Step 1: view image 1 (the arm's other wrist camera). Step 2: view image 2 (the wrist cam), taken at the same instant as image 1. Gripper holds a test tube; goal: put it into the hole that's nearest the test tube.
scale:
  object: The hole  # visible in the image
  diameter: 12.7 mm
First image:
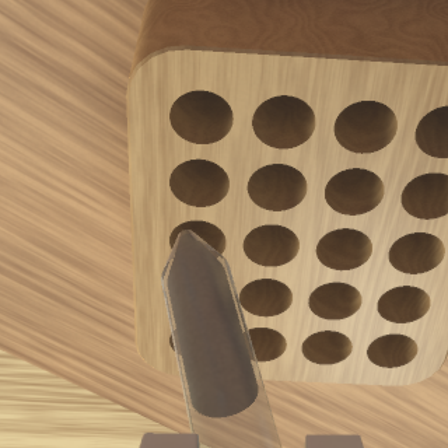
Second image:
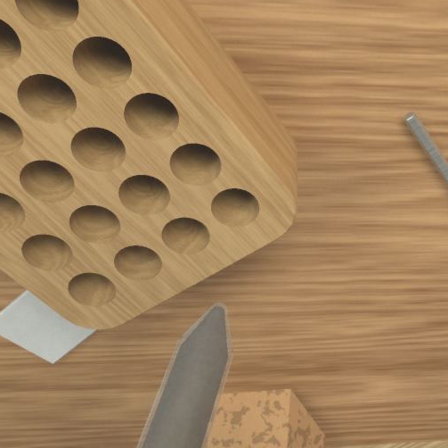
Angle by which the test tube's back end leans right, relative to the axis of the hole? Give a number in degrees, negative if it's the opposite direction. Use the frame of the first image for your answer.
12

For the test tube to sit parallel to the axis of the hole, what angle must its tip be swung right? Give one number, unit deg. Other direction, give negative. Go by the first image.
12

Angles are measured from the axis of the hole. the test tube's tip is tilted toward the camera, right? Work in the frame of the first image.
no

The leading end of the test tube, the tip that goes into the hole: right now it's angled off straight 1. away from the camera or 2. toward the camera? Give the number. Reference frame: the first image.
1

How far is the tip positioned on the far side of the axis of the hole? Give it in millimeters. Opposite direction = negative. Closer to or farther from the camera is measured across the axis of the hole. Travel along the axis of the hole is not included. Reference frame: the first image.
0.3

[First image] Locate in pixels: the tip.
(186, 236)

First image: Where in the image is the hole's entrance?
(201, 118)

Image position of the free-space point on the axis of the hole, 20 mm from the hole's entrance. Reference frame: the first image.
(195, 179)

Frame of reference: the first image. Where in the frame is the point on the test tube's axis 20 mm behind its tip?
(206, 320)

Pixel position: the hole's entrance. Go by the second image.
(235, 208)

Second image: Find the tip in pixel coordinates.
(219, 306)

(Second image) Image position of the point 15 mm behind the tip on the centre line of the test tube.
(197, 373)

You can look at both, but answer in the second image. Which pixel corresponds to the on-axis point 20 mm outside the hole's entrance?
(226, 258)

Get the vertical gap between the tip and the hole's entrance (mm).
35.4 mm

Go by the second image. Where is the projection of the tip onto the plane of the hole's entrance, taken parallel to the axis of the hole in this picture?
(236, 206)

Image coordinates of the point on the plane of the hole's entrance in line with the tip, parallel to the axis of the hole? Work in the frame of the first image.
(198, 119)
